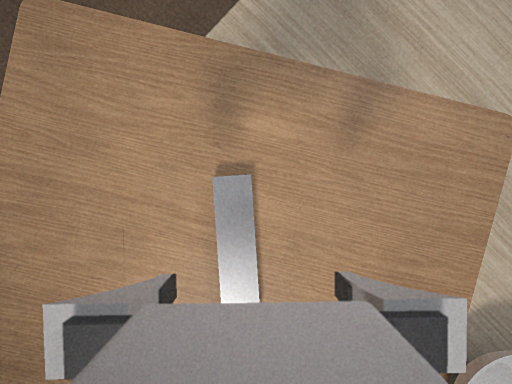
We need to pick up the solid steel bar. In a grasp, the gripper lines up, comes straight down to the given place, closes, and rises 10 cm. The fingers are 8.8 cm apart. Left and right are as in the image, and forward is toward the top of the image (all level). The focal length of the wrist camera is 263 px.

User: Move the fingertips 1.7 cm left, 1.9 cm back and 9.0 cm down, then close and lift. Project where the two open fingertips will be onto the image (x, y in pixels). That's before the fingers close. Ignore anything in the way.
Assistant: [187, 267] and [285, 266]

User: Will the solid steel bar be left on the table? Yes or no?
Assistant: No
